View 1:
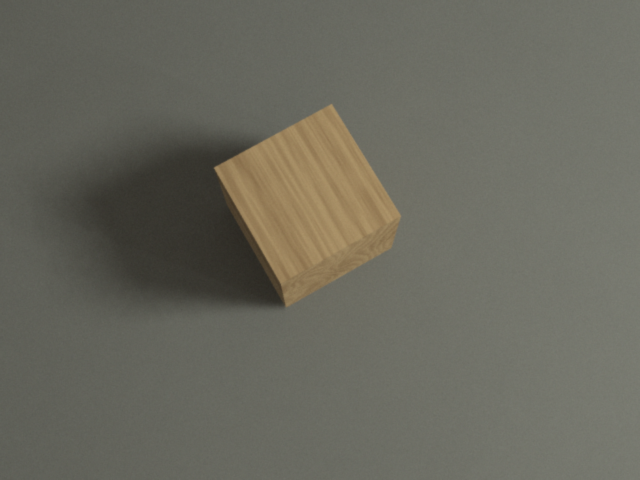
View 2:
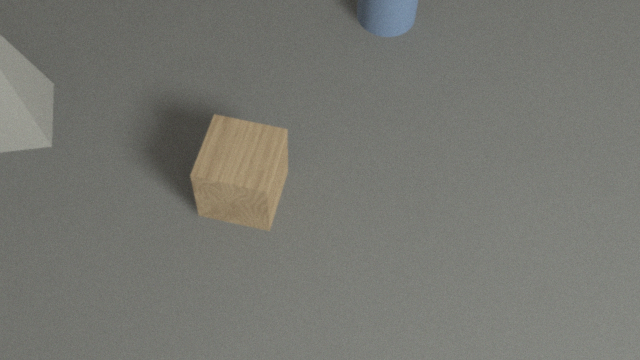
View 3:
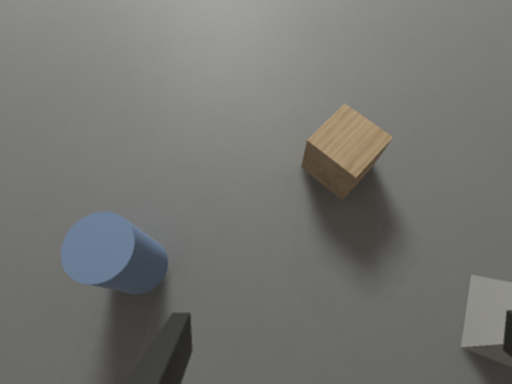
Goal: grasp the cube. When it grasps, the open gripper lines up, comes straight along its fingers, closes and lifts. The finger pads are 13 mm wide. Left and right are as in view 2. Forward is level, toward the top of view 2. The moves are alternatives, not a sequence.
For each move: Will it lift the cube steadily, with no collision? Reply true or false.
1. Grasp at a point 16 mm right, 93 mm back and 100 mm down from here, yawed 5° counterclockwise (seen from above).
false
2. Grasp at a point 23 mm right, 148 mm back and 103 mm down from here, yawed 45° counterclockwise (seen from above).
false
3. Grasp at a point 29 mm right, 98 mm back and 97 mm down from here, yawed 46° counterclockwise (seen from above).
true
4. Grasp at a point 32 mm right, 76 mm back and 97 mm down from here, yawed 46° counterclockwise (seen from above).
false
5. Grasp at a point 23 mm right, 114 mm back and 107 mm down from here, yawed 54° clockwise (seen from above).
true
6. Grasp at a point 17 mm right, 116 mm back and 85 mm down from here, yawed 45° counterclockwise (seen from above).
true
